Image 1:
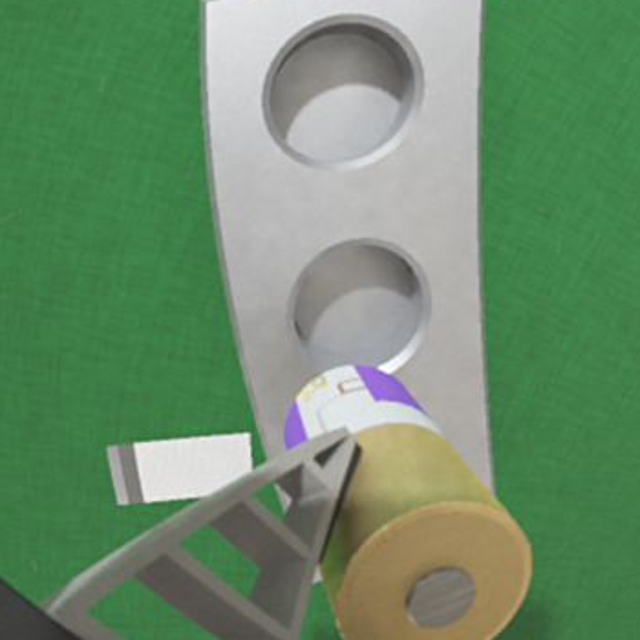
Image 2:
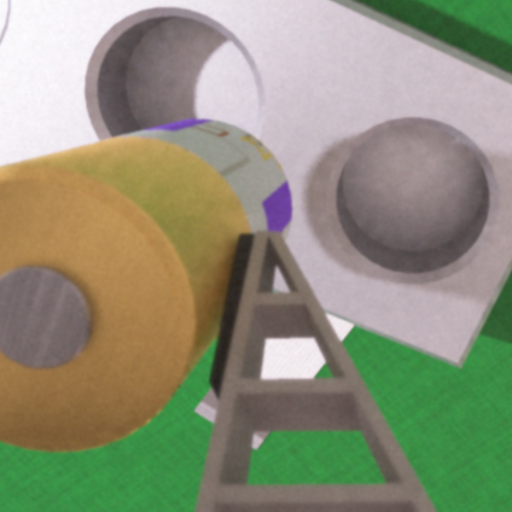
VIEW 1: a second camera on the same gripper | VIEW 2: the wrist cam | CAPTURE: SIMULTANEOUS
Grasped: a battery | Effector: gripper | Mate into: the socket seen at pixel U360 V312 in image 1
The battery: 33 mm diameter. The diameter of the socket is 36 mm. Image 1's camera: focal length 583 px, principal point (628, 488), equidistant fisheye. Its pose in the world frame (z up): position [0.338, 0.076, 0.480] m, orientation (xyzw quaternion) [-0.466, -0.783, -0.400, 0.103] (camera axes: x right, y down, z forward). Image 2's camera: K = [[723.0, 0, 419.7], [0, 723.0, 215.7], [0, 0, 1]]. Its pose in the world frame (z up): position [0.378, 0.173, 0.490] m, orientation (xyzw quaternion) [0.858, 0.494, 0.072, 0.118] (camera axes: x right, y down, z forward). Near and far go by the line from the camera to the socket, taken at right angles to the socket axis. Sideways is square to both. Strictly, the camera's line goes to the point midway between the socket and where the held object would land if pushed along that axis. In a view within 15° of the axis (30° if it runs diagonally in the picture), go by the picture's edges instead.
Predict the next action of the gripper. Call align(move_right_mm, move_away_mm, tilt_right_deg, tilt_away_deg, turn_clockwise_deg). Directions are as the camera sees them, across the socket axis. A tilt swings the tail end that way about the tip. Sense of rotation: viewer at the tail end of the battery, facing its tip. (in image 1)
align(13.3, -16.7, -4, 1, 0)
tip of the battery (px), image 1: (351, 432)
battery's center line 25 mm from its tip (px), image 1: (377, 483)
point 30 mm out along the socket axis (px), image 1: (380, 350)
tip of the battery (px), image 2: (206, 205)
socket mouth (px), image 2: (175, 100)
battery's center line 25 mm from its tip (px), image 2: (159, 236)
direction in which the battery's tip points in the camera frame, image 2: [0.00, -0.21, 0.98]
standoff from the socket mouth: 2.8 cm
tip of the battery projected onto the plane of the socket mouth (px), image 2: (240, 173)
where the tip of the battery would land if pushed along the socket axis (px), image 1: (336, 385)
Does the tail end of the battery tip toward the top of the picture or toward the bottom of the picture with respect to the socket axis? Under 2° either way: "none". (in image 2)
up
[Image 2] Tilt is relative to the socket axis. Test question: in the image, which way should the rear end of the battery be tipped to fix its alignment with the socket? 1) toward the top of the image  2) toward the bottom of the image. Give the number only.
2
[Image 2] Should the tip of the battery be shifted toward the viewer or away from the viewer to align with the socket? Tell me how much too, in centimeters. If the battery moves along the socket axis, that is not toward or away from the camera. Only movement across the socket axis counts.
away, 0.3 cm
